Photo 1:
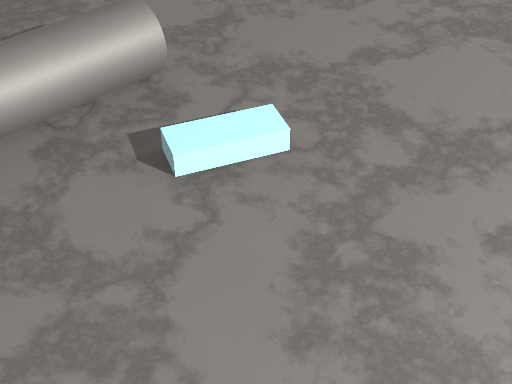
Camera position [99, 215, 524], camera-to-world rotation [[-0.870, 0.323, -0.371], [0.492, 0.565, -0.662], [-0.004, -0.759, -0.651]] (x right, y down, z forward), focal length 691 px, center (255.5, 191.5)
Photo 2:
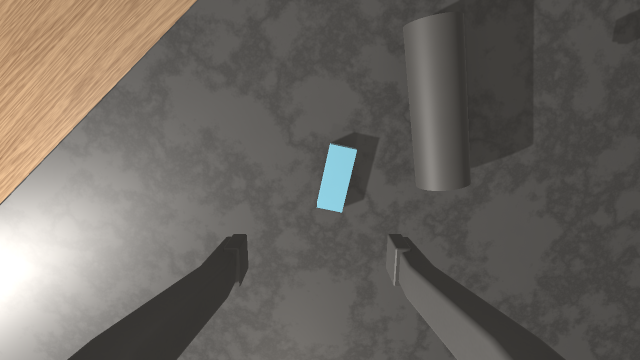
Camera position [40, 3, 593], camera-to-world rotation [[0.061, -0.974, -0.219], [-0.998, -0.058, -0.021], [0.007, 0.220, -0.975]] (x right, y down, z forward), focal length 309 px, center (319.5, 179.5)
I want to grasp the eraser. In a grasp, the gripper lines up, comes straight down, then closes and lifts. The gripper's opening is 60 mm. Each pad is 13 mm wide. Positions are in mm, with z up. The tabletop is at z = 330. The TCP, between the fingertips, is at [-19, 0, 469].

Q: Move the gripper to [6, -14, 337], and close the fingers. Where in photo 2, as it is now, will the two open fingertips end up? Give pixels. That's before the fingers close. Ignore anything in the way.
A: [299, 153] and [371, 154]

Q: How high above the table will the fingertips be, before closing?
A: 7 mm

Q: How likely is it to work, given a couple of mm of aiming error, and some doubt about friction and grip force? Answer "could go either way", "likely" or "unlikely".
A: likely
